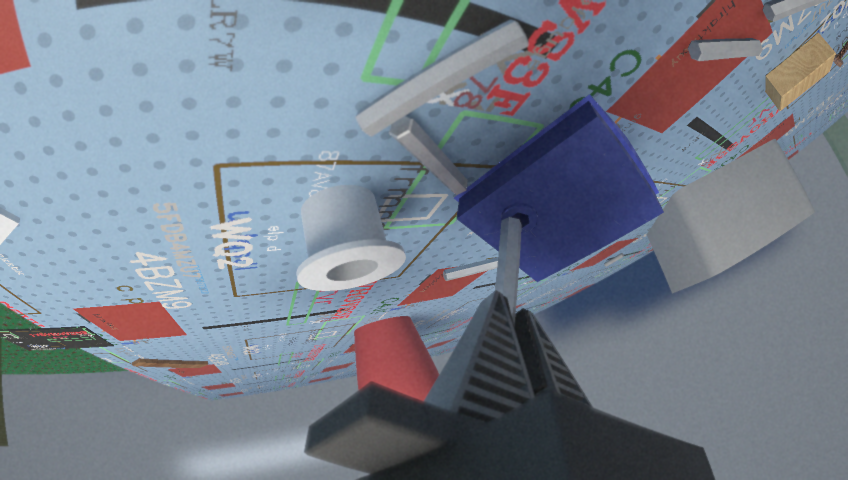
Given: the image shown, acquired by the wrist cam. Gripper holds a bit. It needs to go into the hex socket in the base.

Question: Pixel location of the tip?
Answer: [511, 222]
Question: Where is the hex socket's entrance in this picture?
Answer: [519, 220]
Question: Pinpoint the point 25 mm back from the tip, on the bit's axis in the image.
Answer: [506, 287]
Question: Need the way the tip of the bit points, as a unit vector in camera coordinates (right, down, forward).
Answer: [0.18, -0.86, 0.48]
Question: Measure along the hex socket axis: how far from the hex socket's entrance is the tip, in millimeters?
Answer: 2.5 mm
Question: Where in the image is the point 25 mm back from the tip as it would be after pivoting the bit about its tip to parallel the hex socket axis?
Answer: [512, 277]
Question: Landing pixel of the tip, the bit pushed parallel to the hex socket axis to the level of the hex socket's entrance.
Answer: [511, 217]
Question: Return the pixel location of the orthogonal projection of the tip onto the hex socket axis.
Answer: [519, 225]
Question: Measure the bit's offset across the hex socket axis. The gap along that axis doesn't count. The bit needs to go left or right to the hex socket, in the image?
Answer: Right
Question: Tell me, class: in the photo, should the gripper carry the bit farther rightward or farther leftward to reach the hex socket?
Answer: It should carry it farther rightward.
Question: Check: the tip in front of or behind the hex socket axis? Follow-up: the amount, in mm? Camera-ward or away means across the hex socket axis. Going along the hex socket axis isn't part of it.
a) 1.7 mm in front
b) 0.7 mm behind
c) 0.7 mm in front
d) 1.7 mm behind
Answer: a
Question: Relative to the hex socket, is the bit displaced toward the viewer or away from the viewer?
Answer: Toward the viewer
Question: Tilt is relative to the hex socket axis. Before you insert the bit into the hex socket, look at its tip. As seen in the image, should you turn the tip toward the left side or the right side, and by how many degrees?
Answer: The left side, 5 degrees
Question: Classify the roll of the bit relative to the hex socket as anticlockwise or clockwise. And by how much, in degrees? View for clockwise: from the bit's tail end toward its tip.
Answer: Anticlockwise, 3°
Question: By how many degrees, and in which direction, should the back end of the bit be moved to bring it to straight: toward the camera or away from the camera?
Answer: 14°, toward the camera
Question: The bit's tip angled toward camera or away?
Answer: toward
